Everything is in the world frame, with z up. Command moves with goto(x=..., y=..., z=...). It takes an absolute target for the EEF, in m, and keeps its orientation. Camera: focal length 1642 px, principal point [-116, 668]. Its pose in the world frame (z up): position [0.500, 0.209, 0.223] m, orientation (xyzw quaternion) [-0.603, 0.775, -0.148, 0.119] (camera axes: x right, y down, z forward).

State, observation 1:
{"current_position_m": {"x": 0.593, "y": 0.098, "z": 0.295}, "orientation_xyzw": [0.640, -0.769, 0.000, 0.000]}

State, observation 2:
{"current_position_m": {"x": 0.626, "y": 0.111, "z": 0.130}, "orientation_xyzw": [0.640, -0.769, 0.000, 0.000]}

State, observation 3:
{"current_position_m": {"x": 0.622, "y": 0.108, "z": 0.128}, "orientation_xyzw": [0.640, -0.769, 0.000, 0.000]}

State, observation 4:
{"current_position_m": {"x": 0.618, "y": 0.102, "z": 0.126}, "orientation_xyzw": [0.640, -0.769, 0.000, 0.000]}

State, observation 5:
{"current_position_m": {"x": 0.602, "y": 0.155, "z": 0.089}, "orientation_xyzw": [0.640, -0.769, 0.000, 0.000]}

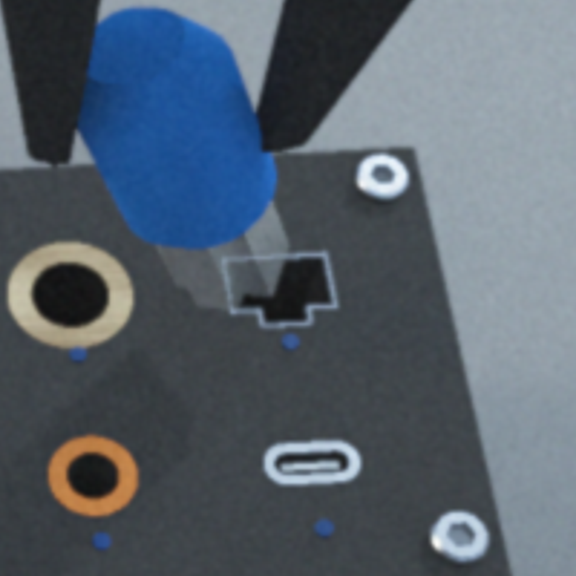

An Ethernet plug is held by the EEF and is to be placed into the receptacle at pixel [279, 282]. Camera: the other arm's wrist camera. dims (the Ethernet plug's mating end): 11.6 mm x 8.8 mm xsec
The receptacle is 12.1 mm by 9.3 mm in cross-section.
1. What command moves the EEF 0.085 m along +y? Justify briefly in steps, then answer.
Now at {"x": 0.602, "y": 0.155, "z": 0.089}
Move by {"x": 0.000, "y": 0.085, "z": 0.000}
x: 0.602 + 0.000 = 0.602
y: 0.155 + 0.085 = 0.240
z: 0.089 + 0.000 = 0.089
Answer: goto(x=0.602, y=0.240, z=0.089)

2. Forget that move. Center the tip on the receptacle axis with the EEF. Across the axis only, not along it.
goto(x=0.604, y=0.146, z=0.089)

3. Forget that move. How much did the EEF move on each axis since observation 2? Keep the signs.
{"x": -0.024, "y": 0.044, "z": -0.041}
